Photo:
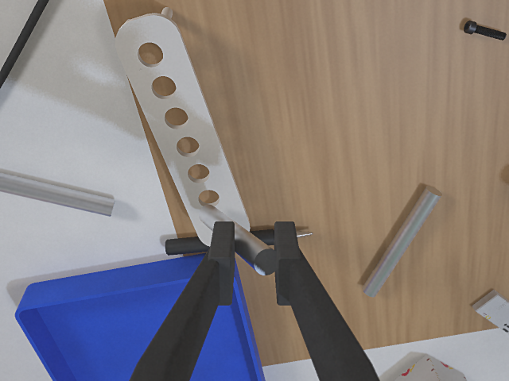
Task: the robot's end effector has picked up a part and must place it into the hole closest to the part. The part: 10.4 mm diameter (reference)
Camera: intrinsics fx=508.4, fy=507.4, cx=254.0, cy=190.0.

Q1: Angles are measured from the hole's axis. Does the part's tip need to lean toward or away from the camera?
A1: It needs to lean toward the camera.
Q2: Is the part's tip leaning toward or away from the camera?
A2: It's leaning away from the camera.
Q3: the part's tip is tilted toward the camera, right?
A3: no
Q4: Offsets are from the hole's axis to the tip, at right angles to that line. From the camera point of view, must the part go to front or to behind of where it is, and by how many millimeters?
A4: To front, 4 mm
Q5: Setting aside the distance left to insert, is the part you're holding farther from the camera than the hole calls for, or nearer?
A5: Farther
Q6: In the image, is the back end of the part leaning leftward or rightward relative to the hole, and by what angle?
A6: Rightward, 15°
